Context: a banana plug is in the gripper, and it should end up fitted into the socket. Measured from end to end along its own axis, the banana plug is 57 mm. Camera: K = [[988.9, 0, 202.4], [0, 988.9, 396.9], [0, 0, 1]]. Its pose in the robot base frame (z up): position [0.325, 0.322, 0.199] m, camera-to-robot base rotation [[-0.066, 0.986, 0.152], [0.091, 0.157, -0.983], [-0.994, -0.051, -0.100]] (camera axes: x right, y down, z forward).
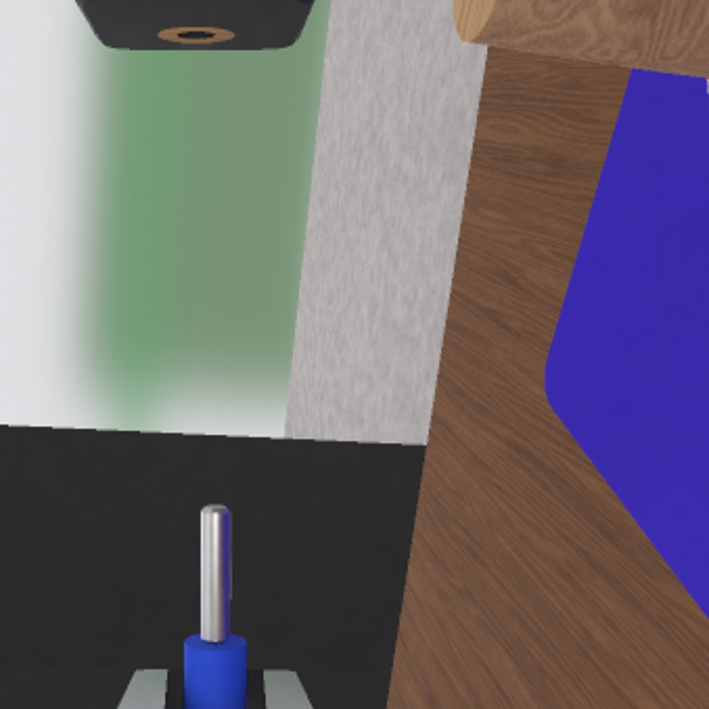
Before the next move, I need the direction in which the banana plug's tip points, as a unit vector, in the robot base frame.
[-0.99, -0.11, 0.06]
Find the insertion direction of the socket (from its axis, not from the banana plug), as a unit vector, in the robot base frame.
[-1.00, 0.00, 0.07]
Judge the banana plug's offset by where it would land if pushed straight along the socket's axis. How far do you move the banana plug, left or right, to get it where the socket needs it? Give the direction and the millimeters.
2.6 mm left
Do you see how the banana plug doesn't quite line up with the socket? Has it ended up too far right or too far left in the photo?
It's ended up too far right.
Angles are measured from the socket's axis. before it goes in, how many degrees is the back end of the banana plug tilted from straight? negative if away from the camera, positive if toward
+6.4°
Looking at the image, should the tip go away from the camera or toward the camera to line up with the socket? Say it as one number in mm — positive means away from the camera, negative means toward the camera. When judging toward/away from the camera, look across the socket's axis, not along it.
1.0
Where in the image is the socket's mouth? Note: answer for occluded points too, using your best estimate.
[196, 35]
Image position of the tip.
[215, 506]
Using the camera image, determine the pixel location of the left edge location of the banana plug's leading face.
[204, 506]
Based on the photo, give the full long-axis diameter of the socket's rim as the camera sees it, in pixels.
38
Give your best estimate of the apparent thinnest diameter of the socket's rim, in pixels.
8
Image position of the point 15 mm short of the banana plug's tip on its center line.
[215, 619]
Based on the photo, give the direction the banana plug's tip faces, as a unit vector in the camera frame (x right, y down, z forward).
[0.00, -1.00, -0.05]
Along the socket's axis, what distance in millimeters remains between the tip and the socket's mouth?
59.7 mm
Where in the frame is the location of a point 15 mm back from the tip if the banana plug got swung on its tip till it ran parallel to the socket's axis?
[215, 615]
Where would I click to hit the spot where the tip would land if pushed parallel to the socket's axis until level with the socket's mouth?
[217, 33]
